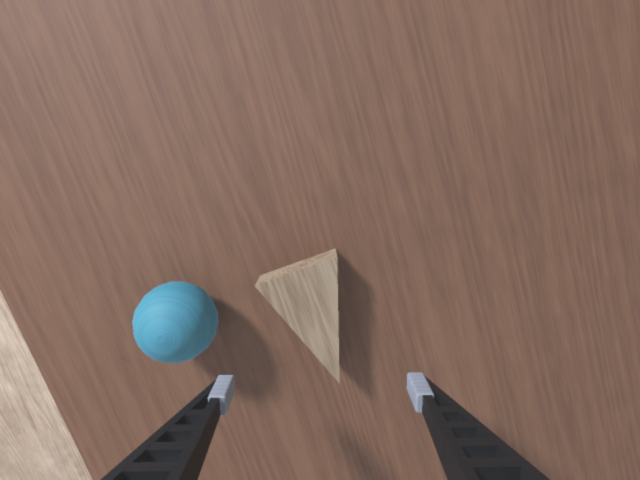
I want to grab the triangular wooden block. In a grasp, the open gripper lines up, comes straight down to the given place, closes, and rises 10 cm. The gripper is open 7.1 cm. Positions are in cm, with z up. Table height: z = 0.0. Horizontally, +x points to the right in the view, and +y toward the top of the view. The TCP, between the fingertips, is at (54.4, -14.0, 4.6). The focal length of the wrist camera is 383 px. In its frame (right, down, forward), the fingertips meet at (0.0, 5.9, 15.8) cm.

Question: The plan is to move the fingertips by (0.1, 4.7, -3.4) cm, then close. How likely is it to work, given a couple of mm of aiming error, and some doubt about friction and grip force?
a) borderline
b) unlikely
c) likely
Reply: a
